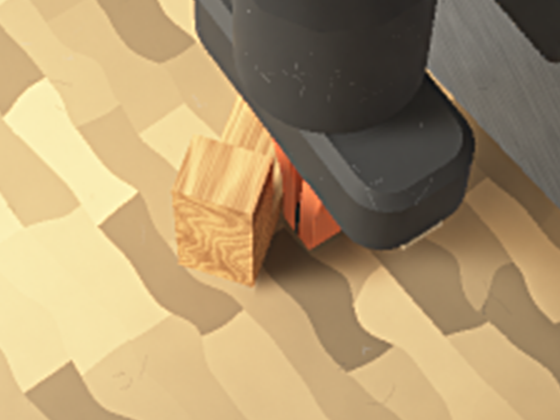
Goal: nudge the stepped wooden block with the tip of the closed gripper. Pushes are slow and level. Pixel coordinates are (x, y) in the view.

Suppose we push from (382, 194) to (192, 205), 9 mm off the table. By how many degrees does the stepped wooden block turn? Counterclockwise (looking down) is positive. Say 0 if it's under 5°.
48
